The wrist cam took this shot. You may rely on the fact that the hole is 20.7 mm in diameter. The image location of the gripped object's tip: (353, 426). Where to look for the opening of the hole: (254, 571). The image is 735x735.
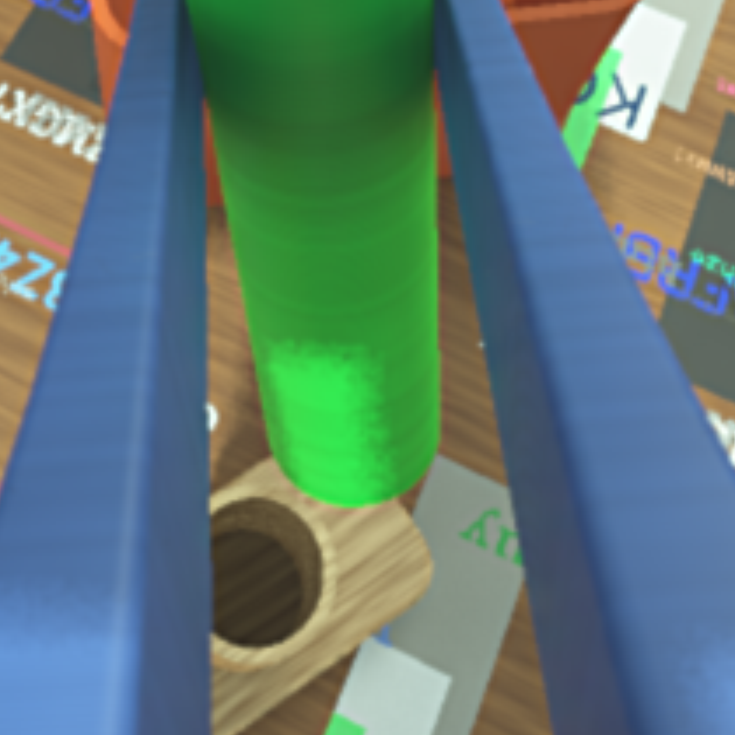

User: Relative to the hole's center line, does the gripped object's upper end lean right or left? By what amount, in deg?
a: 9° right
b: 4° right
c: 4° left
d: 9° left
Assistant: d
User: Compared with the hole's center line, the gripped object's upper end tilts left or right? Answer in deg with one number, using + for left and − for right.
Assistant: 9
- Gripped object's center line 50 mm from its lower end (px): (324, 138)
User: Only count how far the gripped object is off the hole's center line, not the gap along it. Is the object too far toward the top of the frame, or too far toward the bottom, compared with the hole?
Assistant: Too far toward the top
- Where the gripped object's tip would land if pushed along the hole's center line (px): (316, 486)
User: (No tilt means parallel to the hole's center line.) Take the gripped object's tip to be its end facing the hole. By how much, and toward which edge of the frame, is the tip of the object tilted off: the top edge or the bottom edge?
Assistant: 20° toward the bottom edge
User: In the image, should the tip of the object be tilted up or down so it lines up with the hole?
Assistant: up
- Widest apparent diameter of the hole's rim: 152 px
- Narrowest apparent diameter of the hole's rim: 139 px
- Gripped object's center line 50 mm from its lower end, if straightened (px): (426, 309)
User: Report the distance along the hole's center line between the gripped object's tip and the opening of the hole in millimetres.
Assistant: Unclear when looking along the axis: about 42 to 62 mm. A look from the side would settle it.
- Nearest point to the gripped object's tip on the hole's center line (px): (275, 533)
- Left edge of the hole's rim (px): (184, 570)
